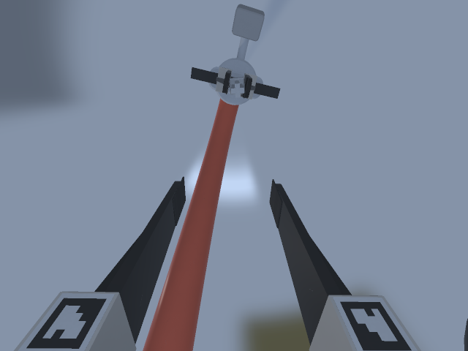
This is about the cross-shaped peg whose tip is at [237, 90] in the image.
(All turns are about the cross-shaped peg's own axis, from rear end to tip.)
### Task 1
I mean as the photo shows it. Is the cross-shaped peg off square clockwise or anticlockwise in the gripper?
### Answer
anticlockwise
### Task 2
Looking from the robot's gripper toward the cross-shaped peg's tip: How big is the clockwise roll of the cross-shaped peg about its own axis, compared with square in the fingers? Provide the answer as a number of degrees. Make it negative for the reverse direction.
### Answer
16.4
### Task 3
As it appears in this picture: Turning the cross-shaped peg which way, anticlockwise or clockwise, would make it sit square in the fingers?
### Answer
clockwise
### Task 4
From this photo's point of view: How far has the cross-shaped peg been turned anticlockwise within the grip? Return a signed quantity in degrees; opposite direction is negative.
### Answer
16.4
